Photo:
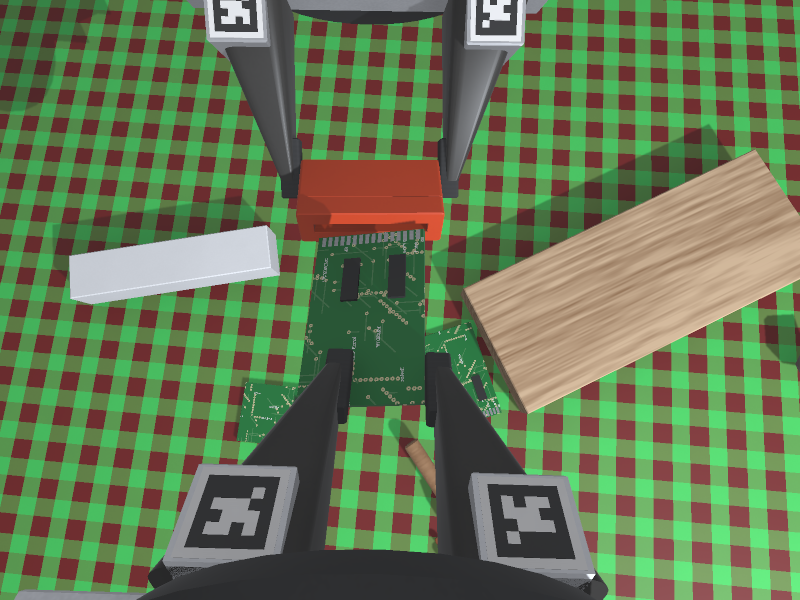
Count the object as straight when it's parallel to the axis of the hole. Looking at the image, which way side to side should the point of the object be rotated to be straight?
Left

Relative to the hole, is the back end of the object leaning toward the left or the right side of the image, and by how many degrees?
Toward the left side, 3.6 degrees

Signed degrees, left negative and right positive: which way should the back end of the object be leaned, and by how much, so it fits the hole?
+3.6°

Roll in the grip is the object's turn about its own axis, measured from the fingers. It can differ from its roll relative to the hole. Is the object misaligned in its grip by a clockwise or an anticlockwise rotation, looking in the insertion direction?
Anticlockwise

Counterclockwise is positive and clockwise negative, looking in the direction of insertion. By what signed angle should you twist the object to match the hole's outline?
-11.7°

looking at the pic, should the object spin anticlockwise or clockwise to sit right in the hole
clockwise

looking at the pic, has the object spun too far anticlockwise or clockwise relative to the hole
anticlockwise
